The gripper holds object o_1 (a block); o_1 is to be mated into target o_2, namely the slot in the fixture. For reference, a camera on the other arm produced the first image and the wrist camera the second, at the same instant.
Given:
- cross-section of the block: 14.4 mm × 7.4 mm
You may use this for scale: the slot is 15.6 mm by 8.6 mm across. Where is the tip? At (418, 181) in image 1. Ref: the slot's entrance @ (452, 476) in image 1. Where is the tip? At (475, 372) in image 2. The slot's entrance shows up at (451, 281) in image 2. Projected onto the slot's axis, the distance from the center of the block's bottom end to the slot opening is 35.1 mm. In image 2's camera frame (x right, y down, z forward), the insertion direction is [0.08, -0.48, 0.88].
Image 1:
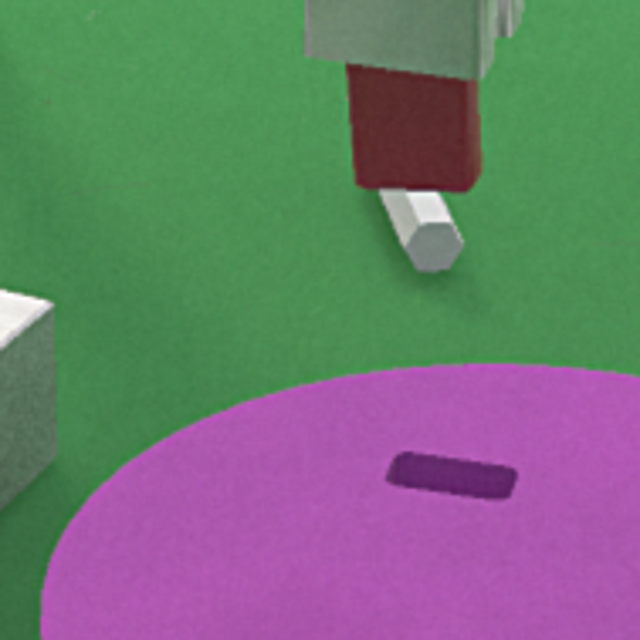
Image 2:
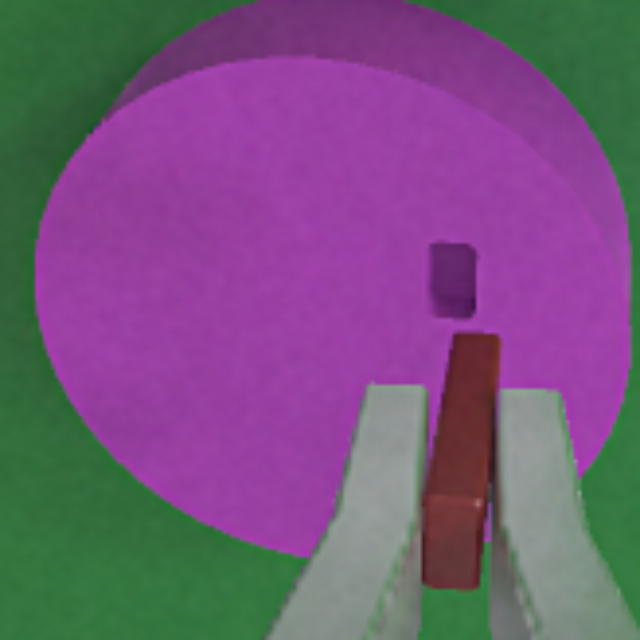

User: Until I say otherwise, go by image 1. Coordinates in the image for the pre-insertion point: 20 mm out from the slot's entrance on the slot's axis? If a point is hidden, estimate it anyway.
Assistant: (460, 331)
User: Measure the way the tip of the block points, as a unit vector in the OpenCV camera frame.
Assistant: [0.01, 0.88, 0.47]
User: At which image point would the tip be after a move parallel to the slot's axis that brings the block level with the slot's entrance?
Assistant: (406, 438)
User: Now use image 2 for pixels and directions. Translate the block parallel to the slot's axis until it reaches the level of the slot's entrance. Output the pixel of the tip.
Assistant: (495, 248)
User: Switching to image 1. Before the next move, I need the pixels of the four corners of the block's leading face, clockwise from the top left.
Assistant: (371, 170), (478, 174), (468, 193), (358, 189)
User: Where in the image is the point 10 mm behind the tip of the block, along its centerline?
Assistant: (414, 101)
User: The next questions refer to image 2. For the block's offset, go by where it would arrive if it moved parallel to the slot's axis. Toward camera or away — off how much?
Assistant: 8.2 mm toward the camera.
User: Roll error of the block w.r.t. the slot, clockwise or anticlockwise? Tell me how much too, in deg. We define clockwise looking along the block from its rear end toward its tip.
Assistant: 0 degrees
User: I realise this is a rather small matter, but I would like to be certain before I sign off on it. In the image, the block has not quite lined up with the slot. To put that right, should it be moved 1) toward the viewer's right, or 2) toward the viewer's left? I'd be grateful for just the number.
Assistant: 2
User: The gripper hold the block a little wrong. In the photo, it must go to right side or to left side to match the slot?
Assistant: Left side
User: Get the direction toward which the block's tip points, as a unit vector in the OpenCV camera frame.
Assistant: [0.05, -0.38, 0.92]
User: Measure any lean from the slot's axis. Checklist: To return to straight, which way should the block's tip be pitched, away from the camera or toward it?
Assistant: The tip should be pitched 6° toward the camera.
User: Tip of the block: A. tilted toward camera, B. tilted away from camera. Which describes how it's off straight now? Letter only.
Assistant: B
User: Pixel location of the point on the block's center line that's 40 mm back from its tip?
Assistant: (452, 539)
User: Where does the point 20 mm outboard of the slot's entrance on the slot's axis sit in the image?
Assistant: (437, 349)
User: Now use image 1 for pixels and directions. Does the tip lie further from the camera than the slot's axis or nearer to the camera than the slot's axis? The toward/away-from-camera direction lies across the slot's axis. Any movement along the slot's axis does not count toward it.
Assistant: Further
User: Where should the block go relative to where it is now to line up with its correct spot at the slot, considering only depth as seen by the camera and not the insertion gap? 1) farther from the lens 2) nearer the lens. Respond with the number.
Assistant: 2
